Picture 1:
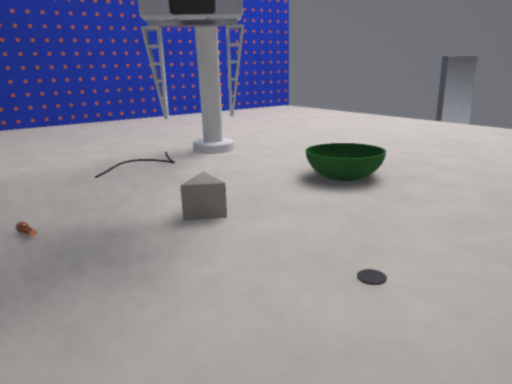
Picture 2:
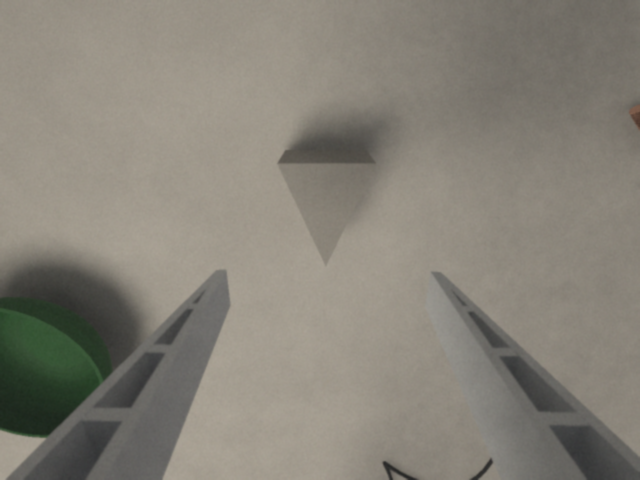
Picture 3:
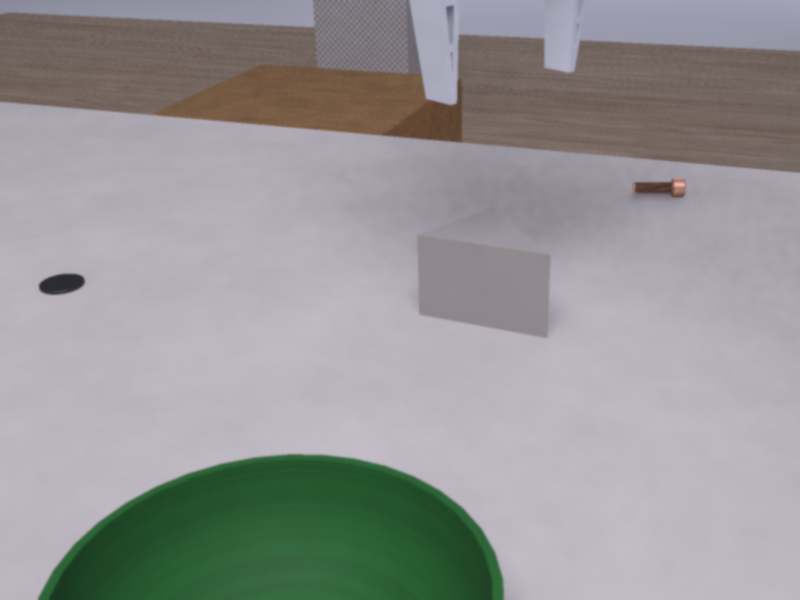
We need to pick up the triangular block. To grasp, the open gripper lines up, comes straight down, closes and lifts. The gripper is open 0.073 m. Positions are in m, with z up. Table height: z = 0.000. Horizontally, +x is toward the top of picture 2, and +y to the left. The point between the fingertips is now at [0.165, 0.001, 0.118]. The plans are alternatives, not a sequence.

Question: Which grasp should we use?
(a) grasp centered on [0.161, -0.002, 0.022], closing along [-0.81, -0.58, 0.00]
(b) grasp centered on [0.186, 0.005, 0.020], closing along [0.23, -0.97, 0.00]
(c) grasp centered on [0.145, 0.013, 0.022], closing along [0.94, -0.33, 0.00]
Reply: (b)
